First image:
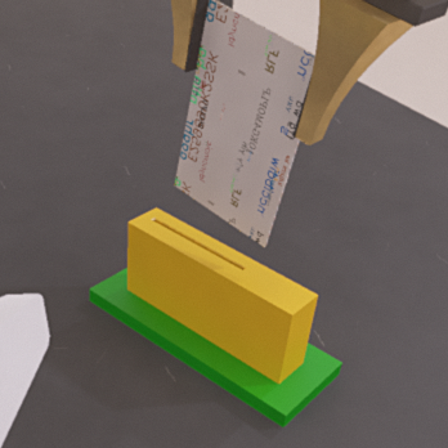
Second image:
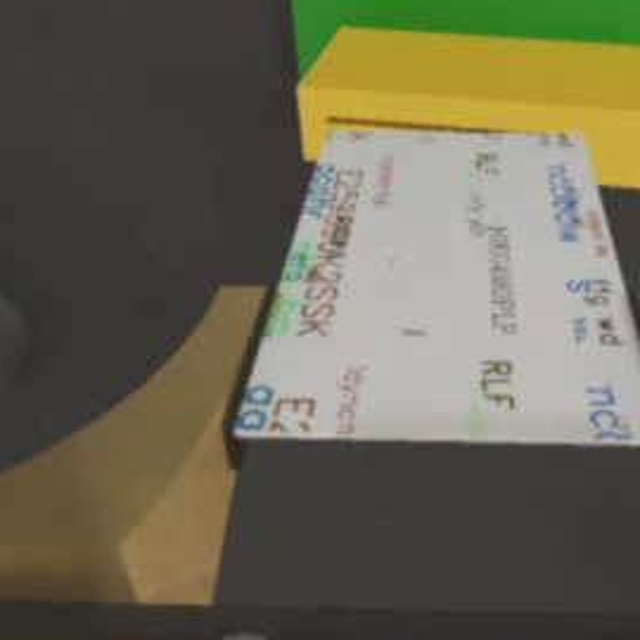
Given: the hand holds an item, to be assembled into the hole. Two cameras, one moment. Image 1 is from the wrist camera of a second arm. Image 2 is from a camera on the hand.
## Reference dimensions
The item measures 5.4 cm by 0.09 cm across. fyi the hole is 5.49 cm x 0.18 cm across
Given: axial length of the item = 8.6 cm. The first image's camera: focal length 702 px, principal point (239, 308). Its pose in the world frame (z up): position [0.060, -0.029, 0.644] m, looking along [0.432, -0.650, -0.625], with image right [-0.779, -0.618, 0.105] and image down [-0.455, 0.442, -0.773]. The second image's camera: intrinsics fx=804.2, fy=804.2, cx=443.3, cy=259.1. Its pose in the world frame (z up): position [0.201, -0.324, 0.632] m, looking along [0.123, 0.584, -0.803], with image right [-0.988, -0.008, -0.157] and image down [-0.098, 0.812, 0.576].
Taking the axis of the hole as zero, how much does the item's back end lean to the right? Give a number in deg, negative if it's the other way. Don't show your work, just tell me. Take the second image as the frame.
7

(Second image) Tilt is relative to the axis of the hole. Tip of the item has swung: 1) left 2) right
1

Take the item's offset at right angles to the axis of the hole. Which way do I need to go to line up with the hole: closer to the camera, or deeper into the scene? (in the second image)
Deeper into the scene.

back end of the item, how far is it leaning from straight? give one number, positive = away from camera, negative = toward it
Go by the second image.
-3°

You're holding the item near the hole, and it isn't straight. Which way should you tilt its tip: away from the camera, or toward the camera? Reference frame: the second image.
toward

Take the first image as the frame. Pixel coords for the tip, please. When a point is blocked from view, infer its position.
(218, 215)

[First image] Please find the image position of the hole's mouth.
(197, 242)

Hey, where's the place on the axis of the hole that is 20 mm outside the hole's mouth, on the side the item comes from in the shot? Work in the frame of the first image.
(200, 205)

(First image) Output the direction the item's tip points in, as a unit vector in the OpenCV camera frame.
[-0.22, 0.71, 0.67]

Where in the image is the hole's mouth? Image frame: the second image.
(439, 130)

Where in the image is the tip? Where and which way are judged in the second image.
(455, 133)

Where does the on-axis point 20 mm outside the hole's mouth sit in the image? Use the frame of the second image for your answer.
(424, 172)

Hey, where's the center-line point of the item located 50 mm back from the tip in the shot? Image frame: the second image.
(452, 271)

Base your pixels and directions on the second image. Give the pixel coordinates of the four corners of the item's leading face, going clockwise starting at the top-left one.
(334, 129), (575, 133), (575, 137), (334, 133)

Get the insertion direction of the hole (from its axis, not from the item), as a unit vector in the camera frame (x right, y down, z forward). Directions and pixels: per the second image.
[0.16, -0.58, 0.80]

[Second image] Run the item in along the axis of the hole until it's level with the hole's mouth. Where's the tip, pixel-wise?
(464, 105)

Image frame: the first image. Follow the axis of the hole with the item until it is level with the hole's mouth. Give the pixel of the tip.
(216, 242)
